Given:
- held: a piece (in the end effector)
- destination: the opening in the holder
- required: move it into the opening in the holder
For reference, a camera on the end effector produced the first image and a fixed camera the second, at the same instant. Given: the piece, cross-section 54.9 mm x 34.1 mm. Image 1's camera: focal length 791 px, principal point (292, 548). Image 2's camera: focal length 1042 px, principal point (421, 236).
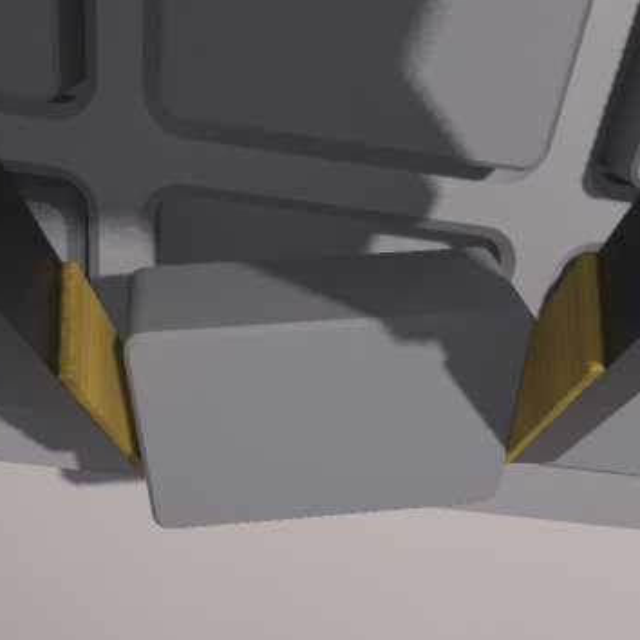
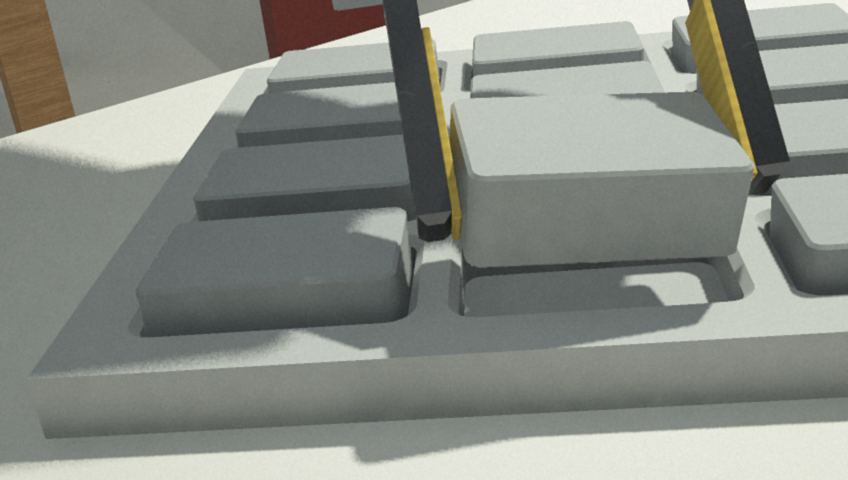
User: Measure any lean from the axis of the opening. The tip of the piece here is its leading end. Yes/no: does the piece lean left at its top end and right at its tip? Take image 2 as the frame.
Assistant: no
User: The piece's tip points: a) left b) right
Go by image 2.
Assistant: a
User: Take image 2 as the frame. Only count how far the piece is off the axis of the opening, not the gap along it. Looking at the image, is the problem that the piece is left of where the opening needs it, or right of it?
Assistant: It's left of it.
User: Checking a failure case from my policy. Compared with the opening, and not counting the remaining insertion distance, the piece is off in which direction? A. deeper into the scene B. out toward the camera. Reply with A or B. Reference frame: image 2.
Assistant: B
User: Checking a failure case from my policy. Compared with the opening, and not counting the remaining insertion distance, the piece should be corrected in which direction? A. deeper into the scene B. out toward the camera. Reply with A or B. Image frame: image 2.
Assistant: A
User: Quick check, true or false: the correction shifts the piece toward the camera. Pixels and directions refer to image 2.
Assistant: False
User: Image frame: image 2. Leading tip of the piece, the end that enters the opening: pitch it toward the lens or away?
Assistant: Toward the lens
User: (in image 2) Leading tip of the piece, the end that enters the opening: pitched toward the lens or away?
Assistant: Away
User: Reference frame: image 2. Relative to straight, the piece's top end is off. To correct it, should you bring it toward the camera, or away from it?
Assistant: away
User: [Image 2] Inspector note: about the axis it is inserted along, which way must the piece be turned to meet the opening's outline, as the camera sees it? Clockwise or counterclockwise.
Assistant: clockwise
